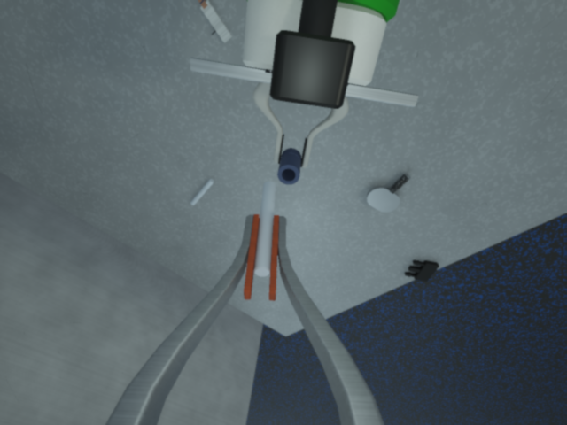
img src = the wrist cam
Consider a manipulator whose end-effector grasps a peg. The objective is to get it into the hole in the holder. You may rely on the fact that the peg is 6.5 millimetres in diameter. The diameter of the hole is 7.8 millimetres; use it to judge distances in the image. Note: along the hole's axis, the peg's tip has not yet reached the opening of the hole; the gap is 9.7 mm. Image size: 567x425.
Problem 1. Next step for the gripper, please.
Swing the peg's tail end 5.3° left and 5.7° closer to the camera, pivoting on its tip. Move the peg 9.0 mm right and 3.2 mm closer to the camera. Then push it straight in.
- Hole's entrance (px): (288, 175)
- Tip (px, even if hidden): (269, 185)
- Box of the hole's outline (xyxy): [281, 168, 295, 181]
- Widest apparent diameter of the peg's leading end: 11 px
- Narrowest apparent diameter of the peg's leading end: 8 px
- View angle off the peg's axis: 37.2°
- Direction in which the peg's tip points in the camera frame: [0.03, -0.68, 0.73]
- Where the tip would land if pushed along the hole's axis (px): (271, 176)
